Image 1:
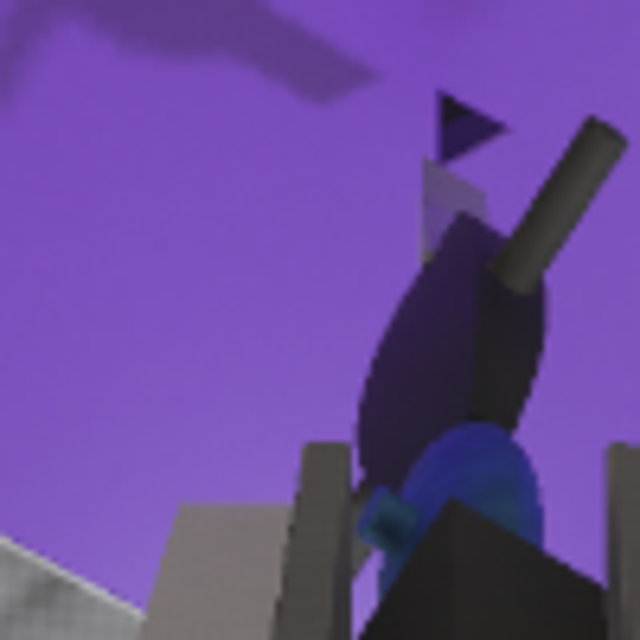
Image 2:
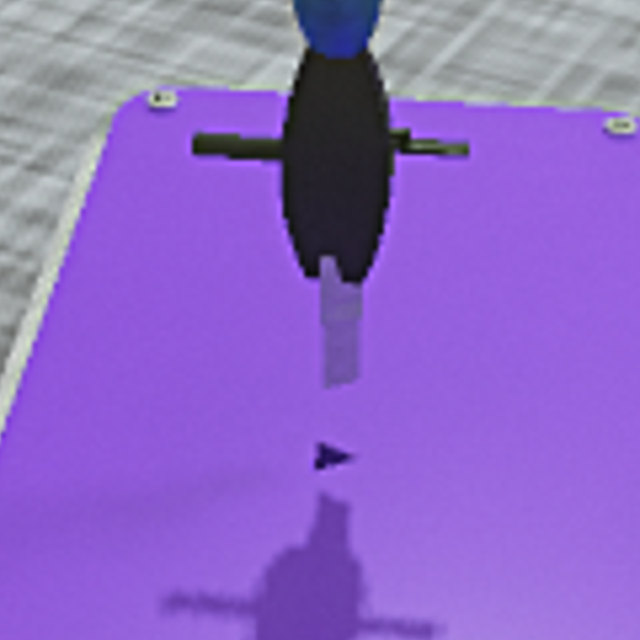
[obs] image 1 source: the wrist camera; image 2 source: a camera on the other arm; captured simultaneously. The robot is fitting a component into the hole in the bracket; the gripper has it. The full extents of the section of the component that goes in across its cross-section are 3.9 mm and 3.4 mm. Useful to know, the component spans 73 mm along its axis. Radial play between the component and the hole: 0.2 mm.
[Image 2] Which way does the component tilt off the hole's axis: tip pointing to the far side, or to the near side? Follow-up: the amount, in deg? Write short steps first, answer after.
If it were straight, the component would be seen about 54° from end-on
It's seen about 54° from end-on
Its tail end leans 54 - 54 = 0°
Final answer: 0°

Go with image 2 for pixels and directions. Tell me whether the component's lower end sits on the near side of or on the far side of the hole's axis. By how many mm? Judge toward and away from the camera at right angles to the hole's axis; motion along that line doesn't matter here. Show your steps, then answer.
Image 2: tip at [336, 380], hole at [329, 456]
Image 1: tip at [442, 188], hole at [461, 129]
Let g be the gap along the axis, d the offset away from image 2's camera, and s the offset to the right in image 2
s ≈ 0.6 mm
In image 2 it looks 7.1 mm out along the axis: 0.79 g + 0.61 d = 7.1
In image 1 it looks -1.2 mm across the axis (right is positive): 0.87 d - 0.49 s = -1.2
Solving: g = 9.8 mm, d = -1.0 mm
Final answer: Near side, 1.0 mm
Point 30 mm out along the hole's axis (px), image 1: [477, 336]
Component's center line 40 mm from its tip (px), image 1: [461, 557]
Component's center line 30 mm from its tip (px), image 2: [337, 87]
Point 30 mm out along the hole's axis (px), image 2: [329, 182]
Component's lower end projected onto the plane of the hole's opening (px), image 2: [336, 462]
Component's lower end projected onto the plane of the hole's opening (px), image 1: [439, 131]

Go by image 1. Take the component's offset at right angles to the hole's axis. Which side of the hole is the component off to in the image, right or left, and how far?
Left, 1.2 mm

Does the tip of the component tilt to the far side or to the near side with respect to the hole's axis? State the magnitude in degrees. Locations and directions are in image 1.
0°
